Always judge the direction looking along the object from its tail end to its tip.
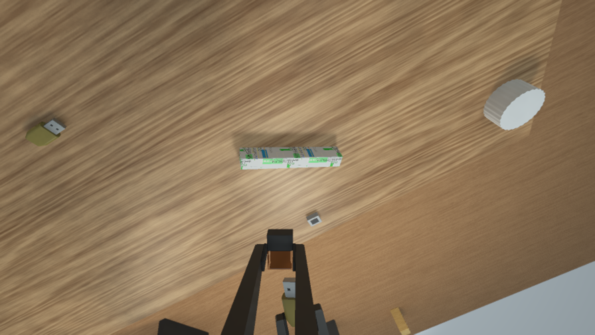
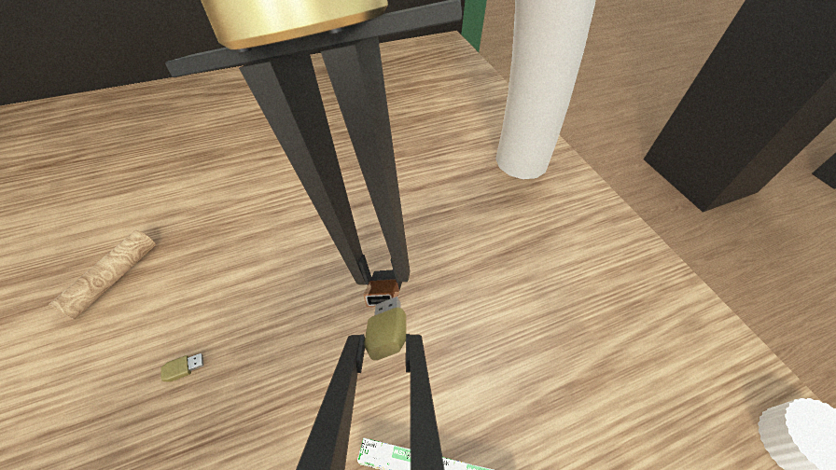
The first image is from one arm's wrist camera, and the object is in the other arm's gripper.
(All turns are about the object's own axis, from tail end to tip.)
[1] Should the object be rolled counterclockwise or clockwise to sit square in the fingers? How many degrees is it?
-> Clockwise, 24 deg
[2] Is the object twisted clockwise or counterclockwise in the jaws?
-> Counterclockwise
